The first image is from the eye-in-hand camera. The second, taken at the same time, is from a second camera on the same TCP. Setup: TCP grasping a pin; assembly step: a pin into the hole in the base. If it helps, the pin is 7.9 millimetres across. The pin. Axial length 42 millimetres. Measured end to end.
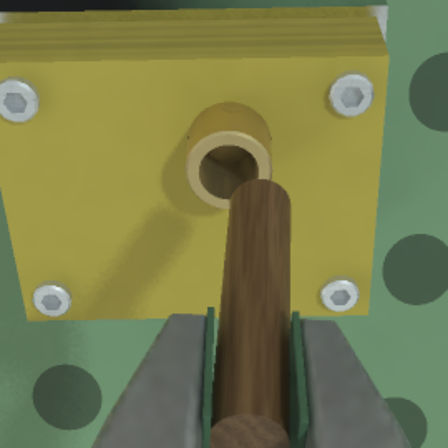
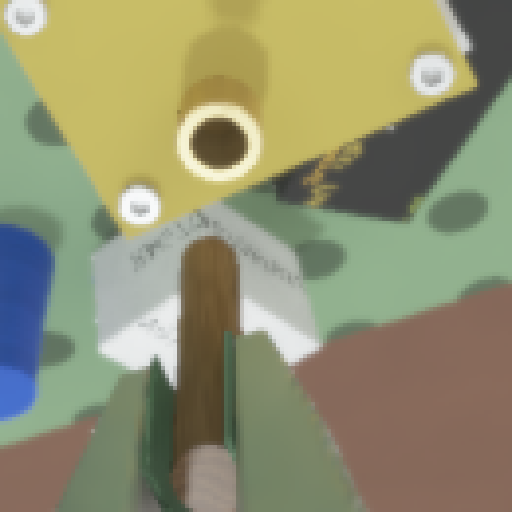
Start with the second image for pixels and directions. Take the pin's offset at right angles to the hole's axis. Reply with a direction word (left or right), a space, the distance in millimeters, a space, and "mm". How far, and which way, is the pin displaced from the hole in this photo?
left 1 mm
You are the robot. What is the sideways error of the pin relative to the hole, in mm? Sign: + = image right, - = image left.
-1 mm
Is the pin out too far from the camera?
Yes
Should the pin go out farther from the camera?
No
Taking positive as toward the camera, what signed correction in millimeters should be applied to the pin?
+7 mm
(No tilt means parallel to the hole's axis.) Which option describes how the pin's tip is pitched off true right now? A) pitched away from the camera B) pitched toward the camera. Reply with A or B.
A
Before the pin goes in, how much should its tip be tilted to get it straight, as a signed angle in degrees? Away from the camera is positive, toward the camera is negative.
-3°
